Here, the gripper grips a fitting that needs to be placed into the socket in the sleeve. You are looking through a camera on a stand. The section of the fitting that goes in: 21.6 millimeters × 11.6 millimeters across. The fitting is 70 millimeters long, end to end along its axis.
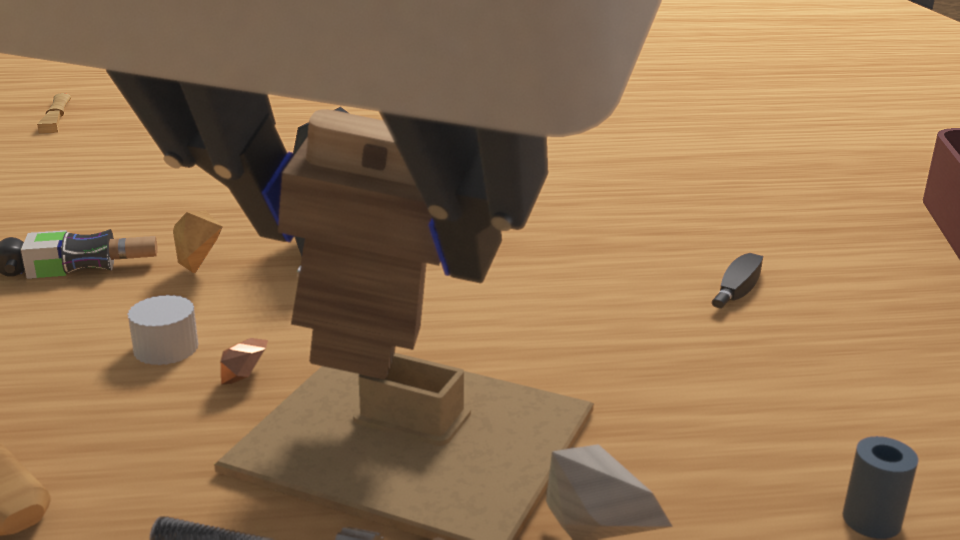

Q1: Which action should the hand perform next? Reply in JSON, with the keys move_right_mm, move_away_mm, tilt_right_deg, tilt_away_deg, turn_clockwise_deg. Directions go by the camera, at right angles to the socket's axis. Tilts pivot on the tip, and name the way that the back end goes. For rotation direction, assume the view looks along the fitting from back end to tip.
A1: {"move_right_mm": 16.3, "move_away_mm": -3.5, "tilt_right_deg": -8, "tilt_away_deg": 5, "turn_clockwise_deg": 17}
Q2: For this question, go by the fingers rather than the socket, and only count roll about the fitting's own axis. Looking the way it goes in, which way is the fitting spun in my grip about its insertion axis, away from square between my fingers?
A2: Counterclockwise
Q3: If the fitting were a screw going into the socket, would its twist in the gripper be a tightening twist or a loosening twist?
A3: It would be a loosening twist of 17 degrees.
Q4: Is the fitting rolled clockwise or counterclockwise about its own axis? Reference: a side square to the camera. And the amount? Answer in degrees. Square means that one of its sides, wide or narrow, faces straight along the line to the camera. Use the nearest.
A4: clockwise, 9°
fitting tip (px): (352, 360)
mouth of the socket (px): (411, 373)
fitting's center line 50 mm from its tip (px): (372, 201)
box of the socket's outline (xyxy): [365, 353, 457, 393]
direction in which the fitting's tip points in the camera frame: [-0.17, 0.85, 0.50]
